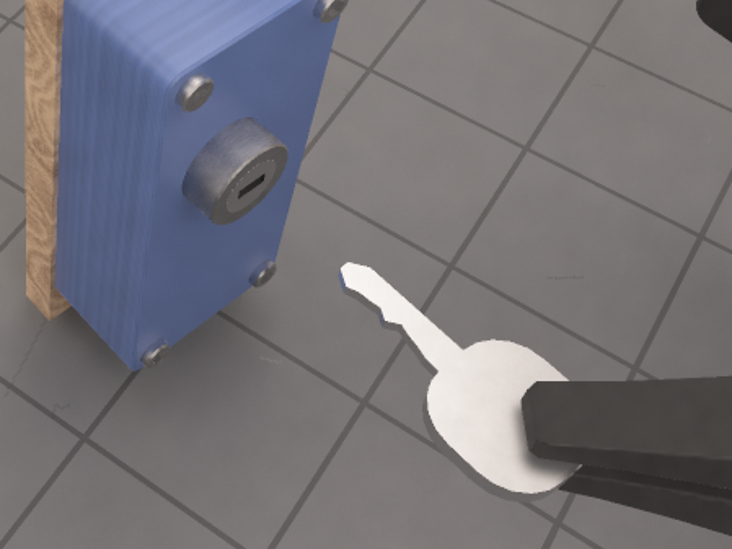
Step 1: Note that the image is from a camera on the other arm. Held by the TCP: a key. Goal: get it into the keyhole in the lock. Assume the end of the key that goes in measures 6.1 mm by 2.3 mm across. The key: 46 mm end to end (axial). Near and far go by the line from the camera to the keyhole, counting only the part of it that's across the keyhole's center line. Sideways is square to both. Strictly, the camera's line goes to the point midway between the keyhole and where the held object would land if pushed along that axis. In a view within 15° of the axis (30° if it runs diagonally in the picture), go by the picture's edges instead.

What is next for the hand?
It's lined up and straight, so guide it straight in.
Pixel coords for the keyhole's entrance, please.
x=251, y=186
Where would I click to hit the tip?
x=342, y=268
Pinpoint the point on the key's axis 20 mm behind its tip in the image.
x=436, y=353
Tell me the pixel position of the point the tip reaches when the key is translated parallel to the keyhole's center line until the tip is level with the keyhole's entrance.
x=251, y=186
